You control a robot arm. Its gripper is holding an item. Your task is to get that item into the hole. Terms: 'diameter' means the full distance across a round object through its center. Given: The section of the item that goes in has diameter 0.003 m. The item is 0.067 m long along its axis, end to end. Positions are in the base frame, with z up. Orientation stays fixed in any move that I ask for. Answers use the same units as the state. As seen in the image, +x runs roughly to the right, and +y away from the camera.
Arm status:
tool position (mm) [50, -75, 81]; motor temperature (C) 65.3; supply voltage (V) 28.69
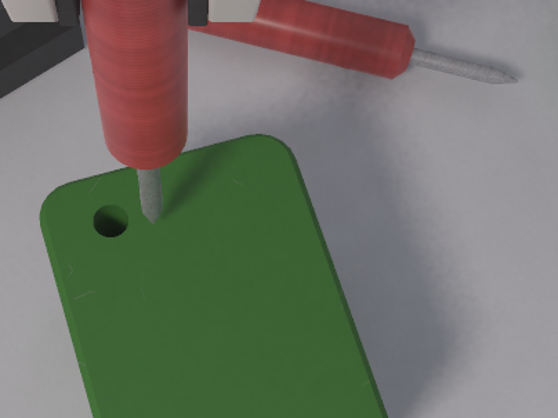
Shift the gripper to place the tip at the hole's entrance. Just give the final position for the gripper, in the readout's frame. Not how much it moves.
[44, -73, 79]
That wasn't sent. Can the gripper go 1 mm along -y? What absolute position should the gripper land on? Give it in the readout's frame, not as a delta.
[50, -76, 81]
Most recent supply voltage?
28.69 V
